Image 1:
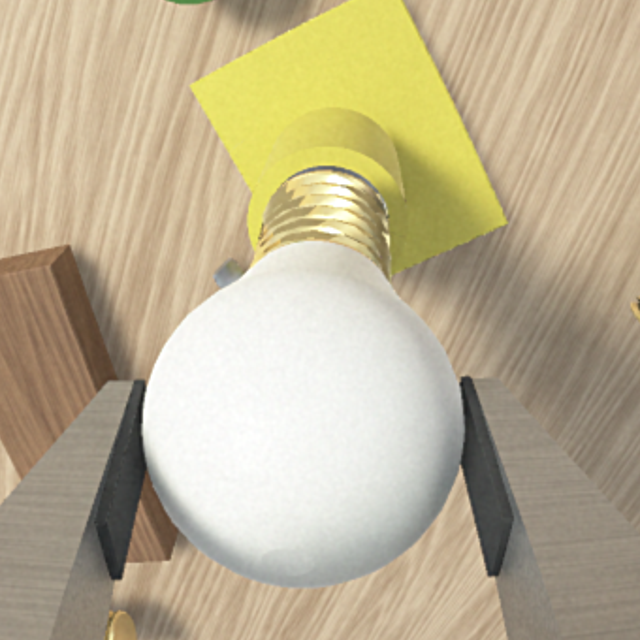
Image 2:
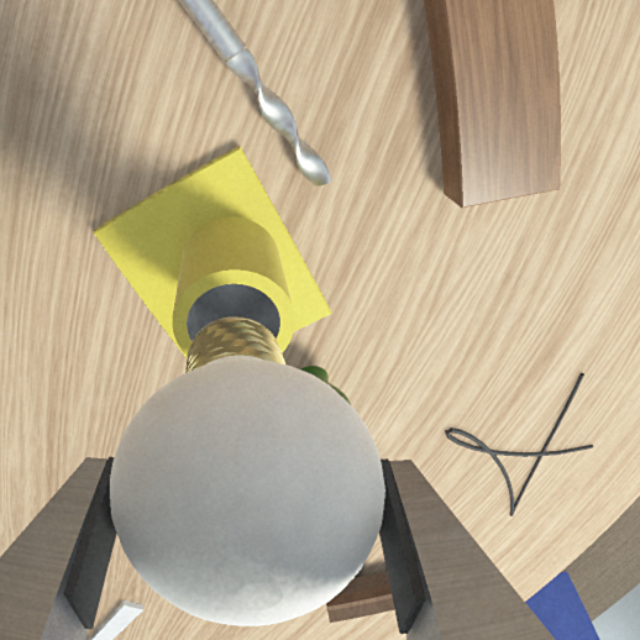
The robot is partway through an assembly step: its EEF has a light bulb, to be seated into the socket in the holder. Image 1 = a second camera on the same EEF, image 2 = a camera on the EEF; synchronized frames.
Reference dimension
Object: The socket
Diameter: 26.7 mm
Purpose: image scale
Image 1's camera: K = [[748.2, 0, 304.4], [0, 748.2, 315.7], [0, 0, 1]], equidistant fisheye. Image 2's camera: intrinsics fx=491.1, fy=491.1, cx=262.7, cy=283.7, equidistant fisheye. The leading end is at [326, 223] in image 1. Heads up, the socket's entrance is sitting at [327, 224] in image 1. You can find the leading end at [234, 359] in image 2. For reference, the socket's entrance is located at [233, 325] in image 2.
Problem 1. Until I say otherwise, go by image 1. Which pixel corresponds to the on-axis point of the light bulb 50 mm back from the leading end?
[306, 402]
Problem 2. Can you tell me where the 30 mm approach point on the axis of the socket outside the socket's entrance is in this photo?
[320, 282]
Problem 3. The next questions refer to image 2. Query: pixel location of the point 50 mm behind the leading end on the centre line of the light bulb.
[245, 474]
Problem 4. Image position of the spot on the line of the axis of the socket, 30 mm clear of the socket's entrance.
[237, 395]
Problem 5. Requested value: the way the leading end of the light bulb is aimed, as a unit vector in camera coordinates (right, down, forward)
[-0.09, -0.28, 0.96]
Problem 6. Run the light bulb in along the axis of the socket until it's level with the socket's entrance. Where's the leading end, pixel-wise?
[233, 337]
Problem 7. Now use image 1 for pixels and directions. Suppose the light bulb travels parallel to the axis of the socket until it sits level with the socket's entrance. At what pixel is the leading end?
[328, 206]
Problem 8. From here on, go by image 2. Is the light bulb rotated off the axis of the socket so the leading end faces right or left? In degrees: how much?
Left, 1°
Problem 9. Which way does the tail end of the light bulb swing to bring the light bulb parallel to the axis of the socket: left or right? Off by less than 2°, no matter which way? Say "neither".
neither
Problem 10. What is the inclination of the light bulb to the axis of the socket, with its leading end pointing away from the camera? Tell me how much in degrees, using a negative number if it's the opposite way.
12
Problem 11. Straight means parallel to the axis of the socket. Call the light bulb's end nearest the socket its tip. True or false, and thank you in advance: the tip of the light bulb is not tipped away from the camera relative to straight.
False
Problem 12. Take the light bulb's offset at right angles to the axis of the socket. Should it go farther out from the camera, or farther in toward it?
Farther in toward the camera, 4 mm.
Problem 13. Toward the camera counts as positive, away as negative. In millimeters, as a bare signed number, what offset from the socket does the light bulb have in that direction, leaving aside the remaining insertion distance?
-4
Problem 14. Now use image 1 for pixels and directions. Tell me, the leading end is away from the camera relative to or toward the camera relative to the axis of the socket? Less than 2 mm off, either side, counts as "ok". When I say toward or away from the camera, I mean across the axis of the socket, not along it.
Toward
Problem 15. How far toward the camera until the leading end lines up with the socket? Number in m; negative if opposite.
-0.004
